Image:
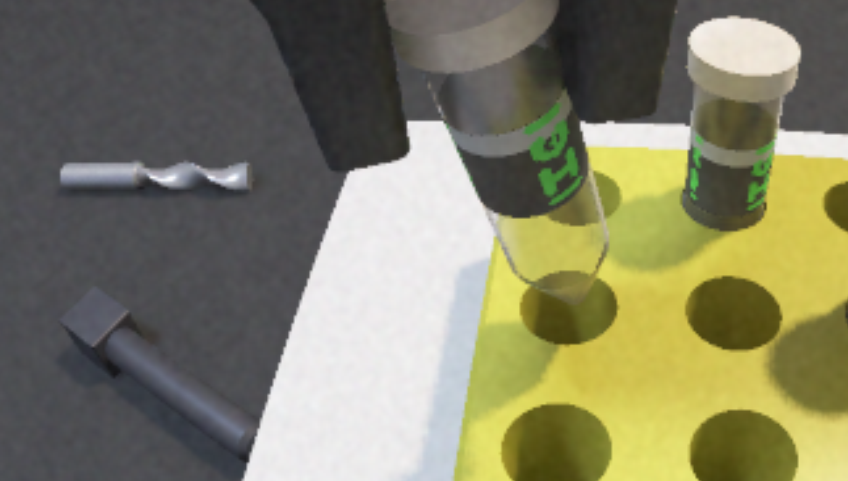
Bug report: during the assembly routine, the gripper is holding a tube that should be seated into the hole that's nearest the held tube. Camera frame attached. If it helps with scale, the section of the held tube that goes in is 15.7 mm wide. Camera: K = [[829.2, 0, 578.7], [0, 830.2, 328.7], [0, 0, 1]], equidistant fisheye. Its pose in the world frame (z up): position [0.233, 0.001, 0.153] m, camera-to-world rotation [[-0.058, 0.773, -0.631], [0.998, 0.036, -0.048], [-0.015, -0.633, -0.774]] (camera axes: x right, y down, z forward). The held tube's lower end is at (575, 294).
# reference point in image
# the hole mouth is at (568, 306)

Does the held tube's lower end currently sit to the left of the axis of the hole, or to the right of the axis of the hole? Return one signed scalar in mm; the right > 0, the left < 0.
+1.2

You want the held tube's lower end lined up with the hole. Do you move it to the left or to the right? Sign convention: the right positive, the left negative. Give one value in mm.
-1.2

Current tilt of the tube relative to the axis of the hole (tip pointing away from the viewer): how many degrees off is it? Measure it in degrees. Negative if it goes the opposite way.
+9

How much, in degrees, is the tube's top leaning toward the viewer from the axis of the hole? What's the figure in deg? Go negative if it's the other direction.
+9

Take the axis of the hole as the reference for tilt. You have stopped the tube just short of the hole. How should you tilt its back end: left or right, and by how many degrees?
Right, 10°

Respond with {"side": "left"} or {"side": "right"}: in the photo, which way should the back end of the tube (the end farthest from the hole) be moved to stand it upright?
{"side": "right"}

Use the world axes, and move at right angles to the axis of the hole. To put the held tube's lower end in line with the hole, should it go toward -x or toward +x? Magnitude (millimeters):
2.7 mm -x

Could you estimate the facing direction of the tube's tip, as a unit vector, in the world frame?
[-0.17, 0.16, -0.97]

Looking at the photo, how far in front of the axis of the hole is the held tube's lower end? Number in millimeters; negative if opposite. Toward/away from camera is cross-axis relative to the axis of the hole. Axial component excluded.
+2.9

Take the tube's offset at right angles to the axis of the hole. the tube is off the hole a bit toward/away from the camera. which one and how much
toward, 2.9 mm

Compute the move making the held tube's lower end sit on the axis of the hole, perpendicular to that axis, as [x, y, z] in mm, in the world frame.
[-2.7, -1.4, 0.0]
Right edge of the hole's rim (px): (617, 304)
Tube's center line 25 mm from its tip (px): (541, 200)
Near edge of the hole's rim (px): (569, 345)
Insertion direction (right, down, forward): [0.01, 0.63, 0.77]
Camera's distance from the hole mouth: 14.2 cm
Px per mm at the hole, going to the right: 5.8
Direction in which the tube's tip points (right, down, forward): [0.18, 0.49, 0.85]
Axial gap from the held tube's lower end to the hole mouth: 6.3 mm
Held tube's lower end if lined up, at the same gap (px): (567, 281)
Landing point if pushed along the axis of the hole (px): (575, 318)
